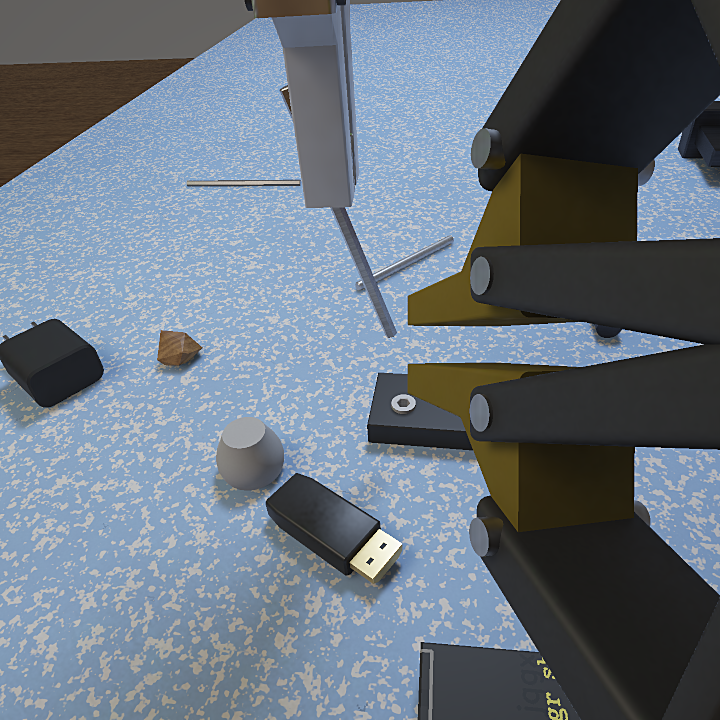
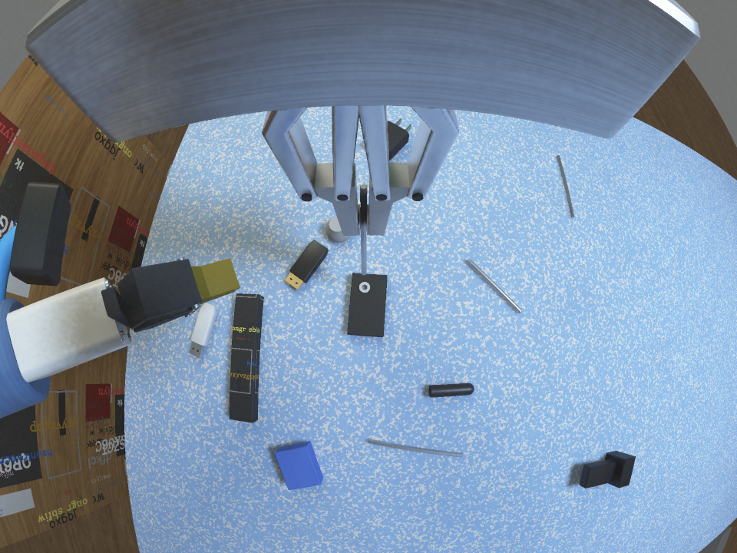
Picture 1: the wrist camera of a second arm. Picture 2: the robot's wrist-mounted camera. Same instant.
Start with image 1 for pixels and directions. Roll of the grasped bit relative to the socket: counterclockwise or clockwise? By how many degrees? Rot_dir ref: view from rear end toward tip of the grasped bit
Unclear from this view: somewhere between 1° clockwise and 29° counterclockwise. I'd look again from closer, or from another side.
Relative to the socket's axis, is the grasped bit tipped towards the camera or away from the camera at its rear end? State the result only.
away
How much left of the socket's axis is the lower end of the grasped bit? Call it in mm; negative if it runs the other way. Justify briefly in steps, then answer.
Tip at (391, 334), socket at (403, 402)
Gap along the axis ≈ 31.0 mm
Pushed straight in, it lands at (394, 402)
Its miss has a component of 9.3 px left
Scale that way ≈ 2.76 px/mm
Offset = 9.3 / 2.76 = 3.4 mm
So: 3.4
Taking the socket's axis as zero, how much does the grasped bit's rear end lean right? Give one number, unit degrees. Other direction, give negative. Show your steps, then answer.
Tip at (391, 334)
50 mm back along its center line: (333, 198)
If it were straight, that would be at (385, 190)
The difference has a component of 53.0 px left
At about 3.58 px/mm, that's 53.0 / 3.58 = 14.8 mm
Its rear end leans asin(14.8 / 50) = 17° that way, so its tip points right
So: -17
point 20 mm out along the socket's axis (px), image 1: (402, 360)
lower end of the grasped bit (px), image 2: (363, 273)
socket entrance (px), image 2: (364, 287)
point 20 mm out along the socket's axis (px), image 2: (364, 281)
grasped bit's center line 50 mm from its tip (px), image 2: (363, 226)
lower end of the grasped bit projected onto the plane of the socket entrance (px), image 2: (364, 283)
